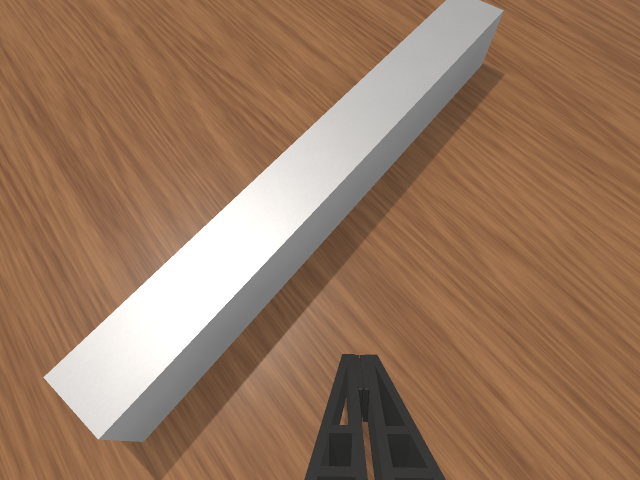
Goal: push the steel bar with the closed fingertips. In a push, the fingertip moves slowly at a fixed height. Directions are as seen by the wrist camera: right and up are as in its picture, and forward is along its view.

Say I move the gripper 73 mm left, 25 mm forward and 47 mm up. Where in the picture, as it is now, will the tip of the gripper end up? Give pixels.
(150, 218)

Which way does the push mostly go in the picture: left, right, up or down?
left

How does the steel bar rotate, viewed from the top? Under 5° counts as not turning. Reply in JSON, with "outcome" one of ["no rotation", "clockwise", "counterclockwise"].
{"outcome": "clockwise"}
